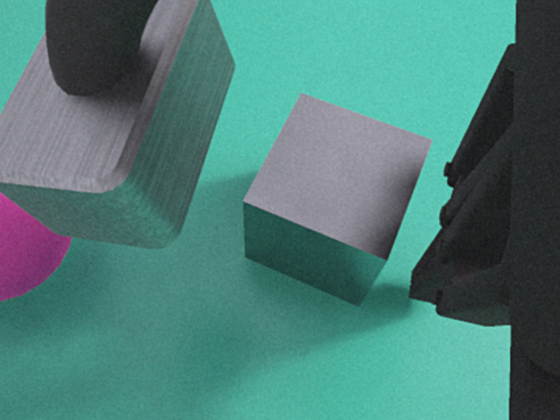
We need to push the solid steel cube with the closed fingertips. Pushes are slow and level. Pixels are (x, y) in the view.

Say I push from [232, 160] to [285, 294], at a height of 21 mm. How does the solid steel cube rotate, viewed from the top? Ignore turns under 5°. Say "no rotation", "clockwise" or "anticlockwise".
anticlockwise

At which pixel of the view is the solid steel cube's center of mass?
[330, 203]

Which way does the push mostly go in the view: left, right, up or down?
down
